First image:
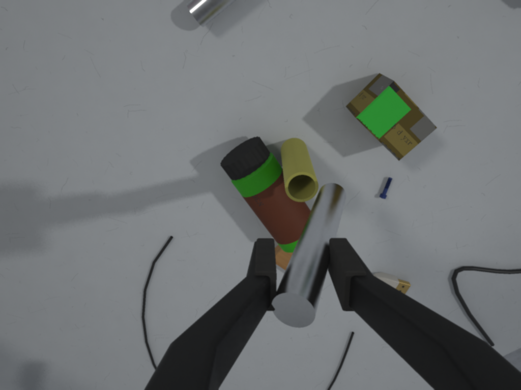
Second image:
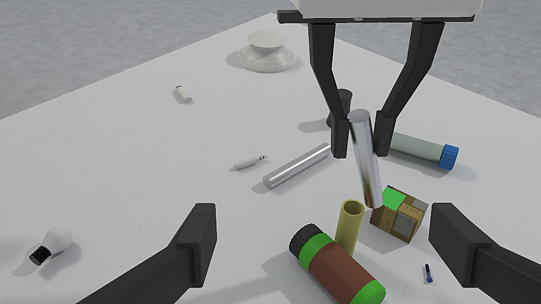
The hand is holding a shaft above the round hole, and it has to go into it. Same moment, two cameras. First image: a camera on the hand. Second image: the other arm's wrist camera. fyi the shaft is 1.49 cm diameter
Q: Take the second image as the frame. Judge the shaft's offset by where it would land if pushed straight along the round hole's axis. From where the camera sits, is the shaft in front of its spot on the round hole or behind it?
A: behind

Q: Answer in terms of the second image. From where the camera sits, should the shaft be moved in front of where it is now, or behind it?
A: in front

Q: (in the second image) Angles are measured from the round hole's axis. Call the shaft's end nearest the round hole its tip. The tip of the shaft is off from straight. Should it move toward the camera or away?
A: toward

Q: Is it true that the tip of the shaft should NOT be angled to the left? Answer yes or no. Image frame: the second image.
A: no

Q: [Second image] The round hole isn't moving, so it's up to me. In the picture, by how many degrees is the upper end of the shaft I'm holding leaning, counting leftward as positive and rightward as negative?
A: 16°

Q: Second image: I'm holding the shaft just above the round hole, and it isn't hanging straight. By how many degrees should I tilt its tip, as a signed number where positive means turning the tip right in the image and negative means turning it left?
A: -16°

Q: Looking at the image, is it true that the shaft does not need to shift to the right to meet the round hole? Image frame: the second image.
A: Yes
